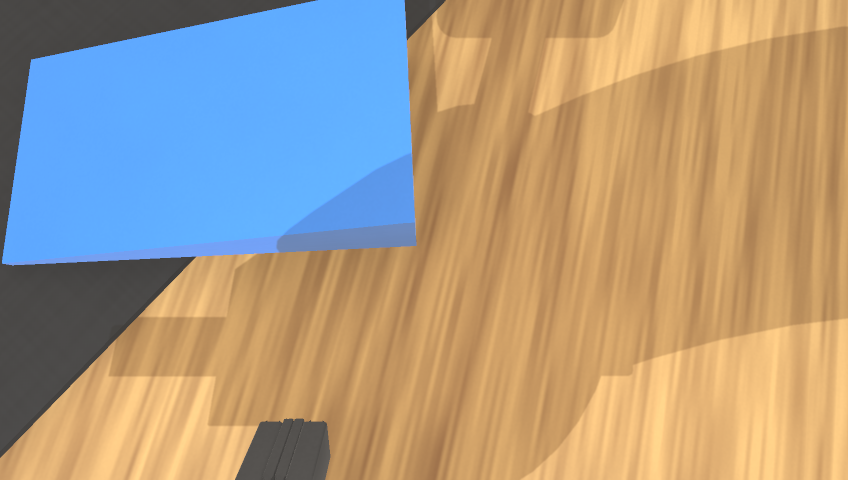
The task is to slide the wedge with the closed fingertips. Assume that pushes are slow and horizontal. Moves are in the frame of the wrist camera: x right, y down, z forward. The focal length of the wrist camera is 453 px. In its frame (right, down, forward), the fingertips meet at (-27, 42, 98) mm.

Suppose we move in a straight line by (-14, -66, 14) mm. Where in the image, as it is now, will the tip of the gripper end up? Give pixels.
(256, 144)

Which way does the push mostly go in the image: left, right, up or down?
up

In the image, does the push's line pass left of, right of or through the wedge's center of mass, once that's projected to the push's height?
Through it

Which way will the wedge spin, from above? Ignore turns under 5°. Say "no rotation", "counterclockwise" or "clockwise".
no rotation

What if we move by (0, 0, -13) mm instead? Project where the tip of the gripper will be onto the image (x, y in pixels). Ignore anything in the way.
(277, 465)
